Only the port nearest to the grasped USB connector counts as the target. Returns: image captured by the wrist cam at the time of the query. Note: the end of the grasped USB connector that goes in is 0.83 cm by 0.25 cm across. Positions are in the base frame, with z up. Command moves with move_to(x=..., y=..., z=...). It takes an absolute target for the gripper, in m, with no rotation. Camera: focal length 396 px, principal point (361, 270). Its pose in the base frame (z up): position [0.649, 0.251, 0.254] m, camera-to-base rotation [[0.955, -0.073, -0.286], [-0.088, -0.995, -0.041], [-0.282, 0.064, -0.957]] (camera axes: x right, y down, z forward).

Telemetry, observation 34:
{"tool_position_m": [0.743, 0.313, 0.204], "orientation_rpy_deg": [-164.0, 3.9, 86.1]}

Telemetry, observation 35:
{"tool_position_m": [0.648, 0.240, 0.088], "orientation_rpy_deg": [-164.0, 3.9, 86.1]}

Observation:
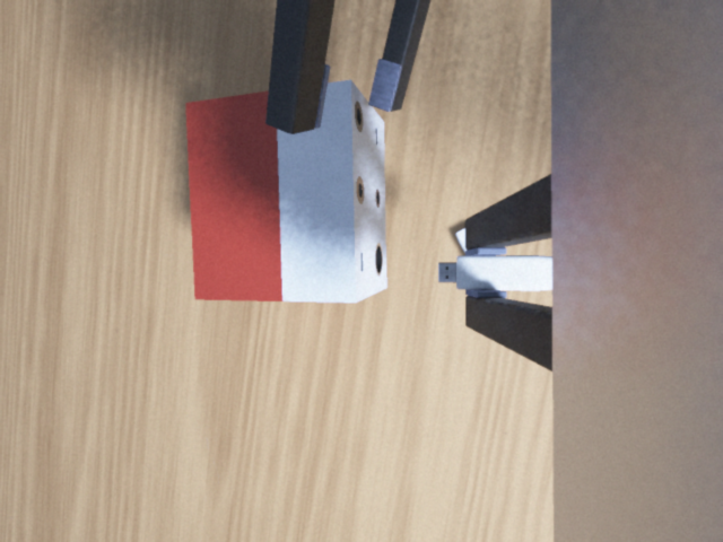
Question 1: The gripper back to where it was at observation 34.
move_to(x=0.743, y=0.313, z=0.204)
